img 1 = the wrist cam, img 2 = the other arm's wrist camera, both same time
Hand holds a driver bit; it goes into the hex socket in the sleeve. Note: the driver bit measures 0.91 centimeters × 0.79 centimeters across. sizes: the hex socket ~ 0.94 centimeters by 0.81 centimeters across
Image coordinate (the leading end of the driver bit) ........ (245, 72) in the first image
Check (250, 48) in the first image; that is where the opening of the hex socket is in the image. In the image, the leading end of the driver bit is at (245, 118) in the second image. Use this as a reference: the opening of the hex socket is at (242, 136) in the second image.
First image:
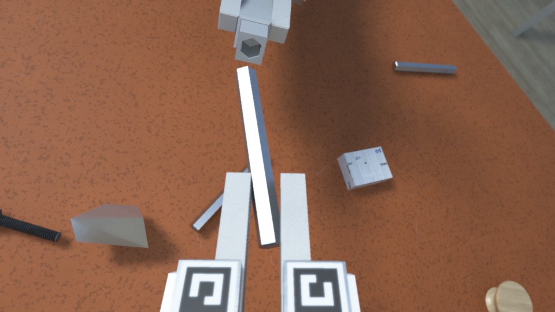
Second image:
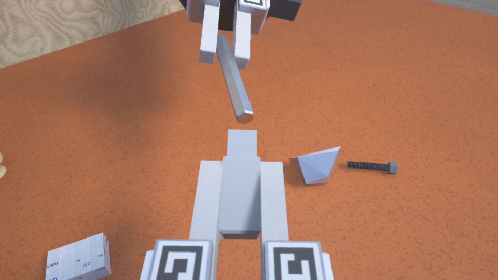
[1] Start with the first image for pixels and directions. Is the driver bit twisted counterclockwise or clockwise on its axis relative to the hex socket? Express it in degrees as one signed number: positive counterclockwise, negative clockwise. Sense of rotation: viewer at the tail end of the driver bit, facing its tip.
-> -2
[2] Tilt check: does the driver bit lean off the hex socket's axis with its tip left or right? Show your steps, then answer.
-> Tip at (245, 72)
50 mm back along its center line: (261, 181)
If it were straight, that would be at (236, 154)
The difference has a component of 29.4 px right
At about 2.92 px/mm, that's 29.4 / 2.92 = 10.1 mm
Its tail end leans asin(10.1 / 50) = 12° that way, so its tip points left
=> Left
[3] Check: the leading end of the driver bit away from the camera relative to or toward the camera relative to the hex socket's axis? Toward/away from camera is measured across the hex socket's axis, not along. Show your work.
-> The first image: tip at (245, 72), hex socket at (250, 48)
The second image: tip at (245, 118), hex socket at (242, 136)
Let g be the gap along the axis, d the offset away from the first image's camera, and s the offset to the right in the first image
s ≈ -1.4 mm
In the first image it looks 9.7 mm out along the axis: 0.46 g + 0.89 d + 0.01 s = 9.7
In the second image it looks 8.5 mm out along the axis: 0.9 g - 0.43 d + 0.03 s = 8.5
Solving: g = 11.8 mm, d = 4.8 mm
=> Away
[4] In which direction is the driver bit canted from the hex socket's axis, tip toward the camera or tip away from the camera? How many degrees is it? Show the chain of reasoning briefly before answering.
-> If it were straight, the driver bit would be seen about 31° from end-on
It's seen about 51° from end-on
Its tail end leans 51 - 31 = 20° away from the camera, so its tip points toward the camera
=> 20 deg toward
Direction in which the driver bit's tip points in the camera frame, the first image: [-0.16, -0.90, 0.40]
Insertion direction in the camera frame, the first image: [-0.01, -0.71, 0.70]
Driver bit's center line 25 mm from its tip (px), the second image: (235, 86)
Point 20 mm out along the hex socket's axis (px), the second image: (243, 97)
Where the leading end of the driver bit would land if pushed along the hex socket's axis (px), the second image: (244, 141)
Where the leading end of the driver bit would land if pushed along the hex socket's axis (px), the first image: (246, 58)
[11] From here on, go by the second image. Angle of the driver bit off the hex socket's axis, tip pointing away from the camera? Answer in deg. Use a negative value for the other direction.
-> -19
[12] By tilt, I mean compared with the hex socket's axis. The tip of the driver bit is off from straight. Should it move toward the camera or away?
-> away
